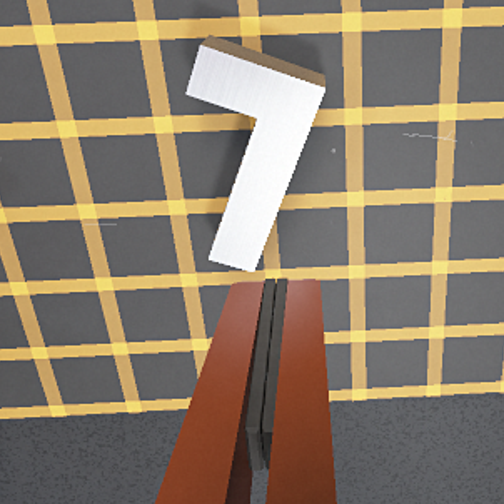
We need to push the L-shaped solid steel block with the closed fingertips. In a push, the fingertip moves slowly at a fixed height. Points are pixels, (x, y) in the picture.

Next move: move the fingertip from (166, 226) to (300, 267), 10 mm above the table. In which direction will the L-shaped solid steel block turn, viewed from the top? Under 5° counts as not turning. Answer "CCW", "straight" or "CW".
CCW
